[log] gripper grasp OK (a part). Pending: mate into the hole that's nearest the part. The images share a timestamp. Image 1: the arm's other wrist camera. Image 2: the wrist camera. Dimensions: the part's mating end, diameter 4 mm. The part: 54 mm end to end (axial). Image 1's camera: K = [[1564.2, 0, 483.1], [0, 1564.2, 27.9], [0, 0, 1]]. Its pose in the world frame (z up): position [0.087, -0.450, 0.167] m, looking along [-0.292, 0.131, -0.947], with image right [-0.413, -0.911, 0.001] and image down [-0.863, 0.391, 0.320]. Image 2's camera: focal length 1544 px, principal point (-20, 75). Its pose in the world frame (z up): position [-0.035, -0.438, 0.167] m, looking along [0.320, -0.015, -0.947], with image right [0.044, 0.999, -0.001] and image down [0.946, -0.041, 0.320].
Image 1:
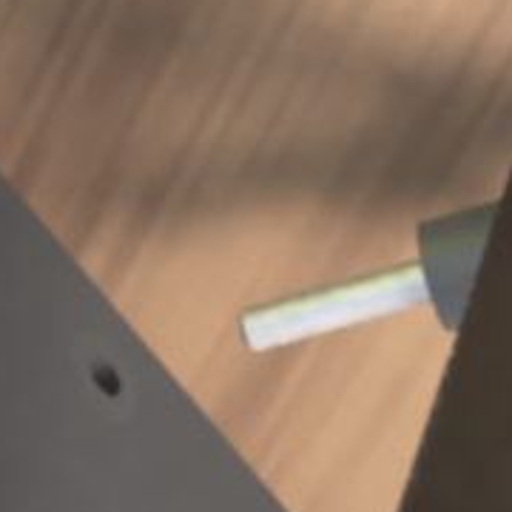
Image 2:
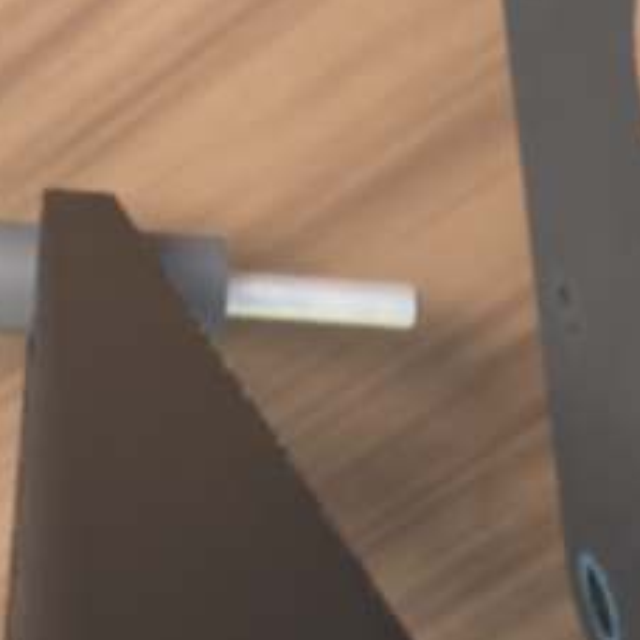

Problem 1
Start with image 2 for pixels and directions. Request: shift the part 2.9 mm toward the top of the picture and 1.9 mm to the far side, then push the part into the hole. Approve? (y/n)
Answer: No. That move goes the wrong way. Tilt the part's tail end 14.4 degrees toward the bottom of the picture and 8.7 degrees to the far side, pivoting on its tip. Move the part 2.9 mm toward the bottom of the picture and 1.9 mm to the far side. Then slide it straight in.
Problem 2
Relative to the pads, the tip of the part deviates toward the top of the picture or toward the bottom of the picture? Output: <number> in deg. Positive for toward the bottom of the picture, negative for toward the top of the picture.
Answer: 0.0
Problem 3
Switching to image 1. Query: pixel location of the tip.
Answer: (244, 330)
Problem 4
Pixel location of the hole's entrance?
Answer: (104, 375)
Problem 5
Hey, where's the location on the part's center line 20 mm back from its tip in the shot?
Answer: (455, 271)
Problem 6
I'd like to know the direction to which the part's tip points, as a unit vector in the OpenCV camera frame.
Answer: [-0.95, 0.28, 0.10]
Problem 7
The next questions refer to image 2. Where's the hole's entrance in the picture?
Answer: (568, 310)
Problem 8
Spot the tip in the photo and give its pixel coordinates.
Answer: (415, 306)
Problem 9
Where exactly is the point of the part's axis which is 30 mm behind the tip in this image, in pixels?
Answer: (84, 282)
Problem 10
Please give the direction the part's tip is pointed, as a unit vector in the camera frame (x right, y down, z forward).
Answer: [1.00, 0.07, 0.03]
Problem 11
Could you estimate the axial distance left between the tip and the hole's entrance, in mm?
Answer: 13.5 mm
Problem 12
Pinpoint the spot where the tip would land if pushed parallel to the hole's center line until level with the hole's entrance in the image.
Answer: (565, 277)
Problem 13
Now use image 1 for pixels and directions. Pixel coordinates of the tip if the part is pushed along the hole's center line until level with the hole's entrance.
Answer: (127, 403)
